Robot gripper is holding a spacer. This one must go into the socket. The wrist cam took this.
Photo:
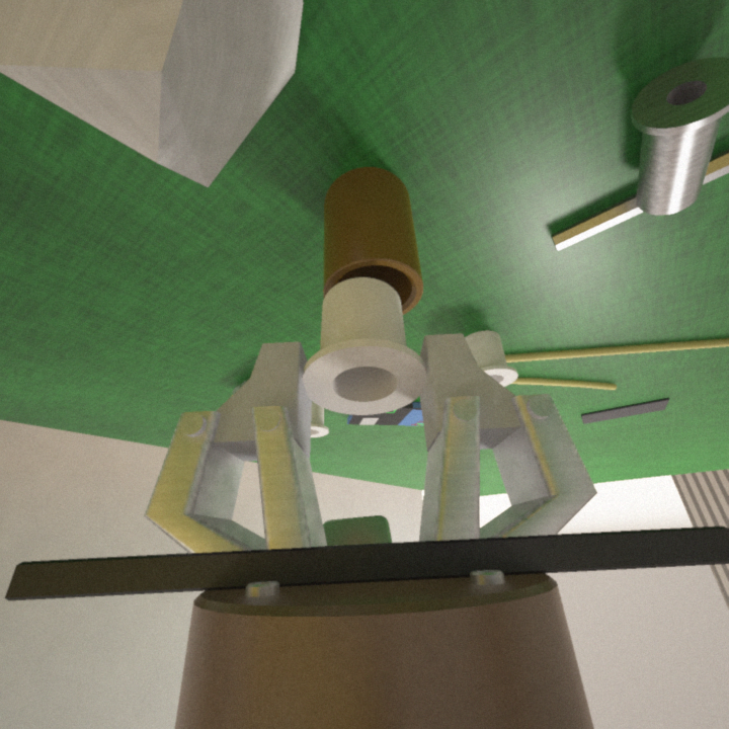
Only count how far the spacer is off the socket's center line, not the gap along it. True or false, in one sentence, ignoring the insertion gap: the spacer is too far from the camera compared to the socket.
False, it is not too far from the camera.
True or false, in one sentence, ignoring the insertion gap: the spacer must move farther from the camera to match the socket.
True, it must move farther from the camera.
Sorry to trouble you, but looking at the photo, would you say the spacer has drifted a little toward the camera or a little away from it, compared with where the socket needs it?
toward
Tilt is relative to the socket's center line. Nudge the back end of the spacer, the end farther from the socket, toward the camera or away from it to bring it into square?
Away from it
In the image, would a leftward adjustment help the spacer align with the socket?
No
